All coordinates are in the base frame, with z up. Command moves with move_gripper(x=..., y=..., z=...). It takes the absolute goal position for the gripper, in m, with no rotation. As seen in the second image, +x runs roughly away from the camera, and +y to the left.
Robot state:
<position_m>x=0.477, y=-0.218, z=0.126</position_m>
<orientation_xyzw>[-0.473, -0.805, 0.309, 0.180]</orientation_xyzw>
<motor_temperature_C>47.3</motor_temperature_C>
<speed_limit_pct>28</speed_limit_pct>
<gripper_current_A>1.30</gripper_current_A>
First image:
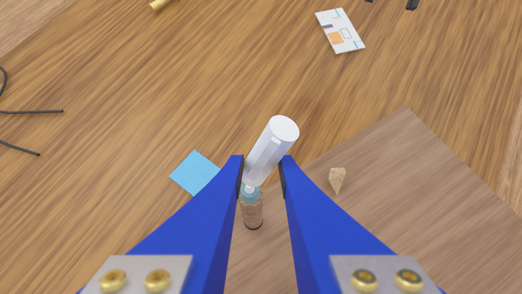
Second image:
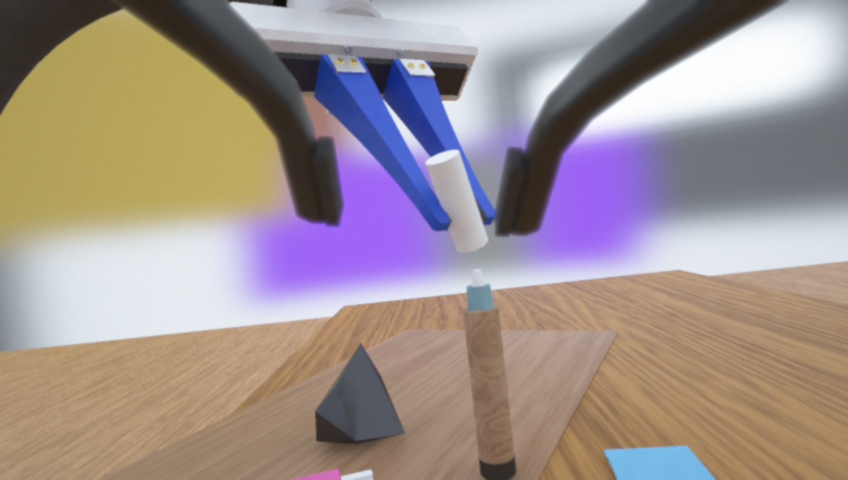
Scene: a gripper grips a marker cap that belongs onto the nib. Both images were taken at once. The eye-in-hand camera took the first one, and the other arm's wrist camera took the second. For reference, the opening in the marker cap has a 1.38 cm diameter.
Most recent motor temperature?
47.3 C
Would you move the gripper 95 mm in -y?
move_gripper(x=0.477, y=-0.313, z=0.126)
